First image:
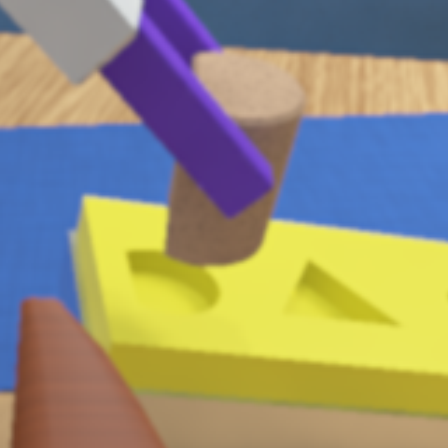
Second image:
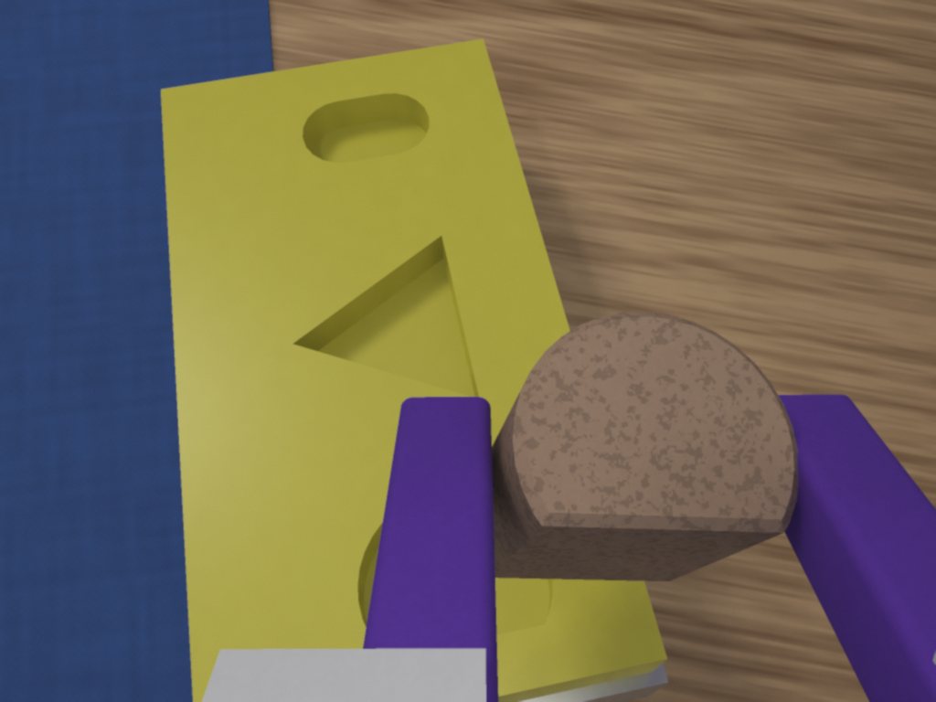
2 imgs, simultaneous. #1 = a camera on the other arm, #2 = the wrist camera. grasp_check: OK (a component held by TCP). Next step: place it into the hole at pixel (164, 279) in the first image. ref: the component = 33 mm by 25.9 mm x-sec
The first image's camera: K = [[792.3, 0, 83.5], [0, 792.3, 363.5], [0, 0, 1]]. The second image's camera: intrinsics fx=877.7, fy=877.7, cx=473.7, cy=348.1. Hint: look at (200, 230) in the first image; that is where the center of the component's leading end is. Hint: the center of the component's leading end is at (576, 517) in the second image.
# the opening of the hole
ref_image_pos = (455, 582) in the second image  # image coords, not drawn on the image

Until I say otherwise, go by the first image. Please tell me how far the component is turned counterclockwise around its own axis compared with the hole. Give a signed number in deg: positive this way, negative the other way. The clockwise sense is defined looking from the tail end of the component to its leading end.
-11.6
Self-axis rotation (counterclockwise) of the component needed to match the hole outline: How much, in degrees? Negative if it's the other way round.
11.6
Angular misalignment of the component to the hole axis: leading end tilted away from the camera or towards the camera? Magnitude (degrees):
8.4° away
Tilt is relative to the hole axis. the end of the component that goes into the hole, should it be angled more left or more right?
left
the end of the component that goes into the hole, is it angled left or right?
right
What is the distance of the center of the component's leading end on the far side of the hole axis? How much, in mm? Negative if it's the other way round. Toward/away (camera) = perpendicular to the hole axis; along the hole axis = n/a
-18.7
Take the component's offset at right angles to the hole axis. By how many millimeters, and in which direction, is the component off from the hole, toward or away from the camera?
18.7 mm toward the camera
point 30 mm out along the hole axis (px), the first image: (191, 190)
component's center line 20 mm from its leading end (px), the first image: (216, 163)
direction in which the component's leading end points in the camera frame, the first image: [-0.08, 0.69, 0.72]
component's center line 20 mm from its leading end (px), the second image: (611, 486)
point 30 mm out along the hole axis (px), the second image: (449, 535)
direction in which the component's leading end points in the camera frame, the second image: [-0.12, 0.38, 0.92]
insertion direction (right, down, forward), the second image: [0.01, 0.47, 0.88]
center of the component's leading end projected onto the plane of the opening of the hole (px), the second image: (561, 565)
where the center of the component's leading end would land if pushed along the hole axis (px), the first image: (172, 318)
